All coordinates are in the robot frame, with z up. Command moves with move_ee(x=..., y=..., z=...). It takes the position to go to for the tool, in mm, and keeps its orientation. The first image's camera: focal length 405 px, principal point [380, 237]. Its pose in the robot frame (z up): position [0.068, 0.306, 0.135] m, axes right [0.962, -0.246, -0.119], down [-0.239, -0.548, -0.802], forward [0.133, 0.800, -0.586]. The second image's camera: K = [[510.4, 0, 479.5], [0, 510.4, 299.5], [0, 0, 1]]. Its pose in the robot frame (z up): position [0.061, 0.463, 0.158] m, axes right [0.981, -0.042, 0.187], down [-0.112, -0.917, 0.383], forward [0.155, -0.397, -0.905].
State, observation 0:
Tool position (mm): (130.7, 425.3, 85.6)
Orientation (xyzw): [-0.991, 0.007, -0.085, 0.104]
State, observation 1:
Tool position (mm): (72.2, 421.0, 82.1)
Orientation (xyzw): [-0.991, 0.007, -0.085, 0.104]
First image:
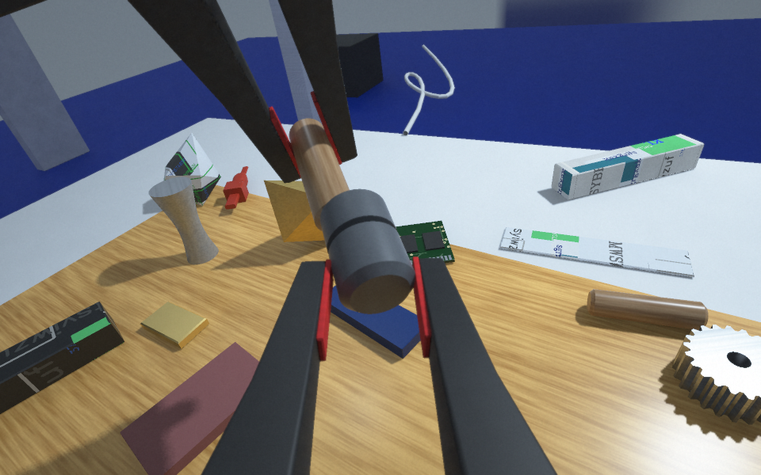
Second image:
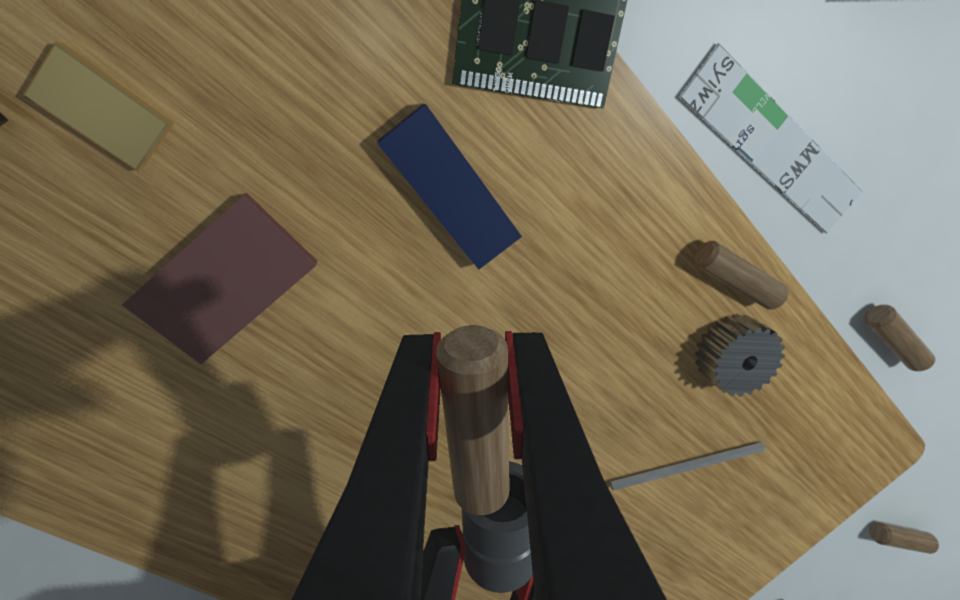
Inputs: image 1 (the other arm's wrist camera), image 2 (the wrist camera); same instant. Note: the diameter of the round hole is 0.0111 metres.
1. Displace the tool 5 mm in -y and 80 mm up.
move_ee(x=72.2, y=416.0, z=162.1)

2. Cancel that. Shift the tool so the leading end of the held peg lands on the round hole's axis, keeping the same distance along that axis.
move_ee(x=76.1, y=420.9, z=82.8)
